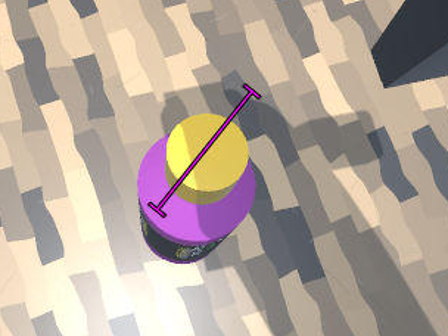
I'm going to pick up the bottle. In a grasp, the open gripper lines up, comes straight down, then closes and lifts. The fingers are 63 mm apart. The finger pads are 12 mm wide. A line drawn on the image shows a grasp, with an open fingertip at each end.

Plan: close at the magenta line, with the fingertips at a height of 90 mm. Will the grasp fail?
No
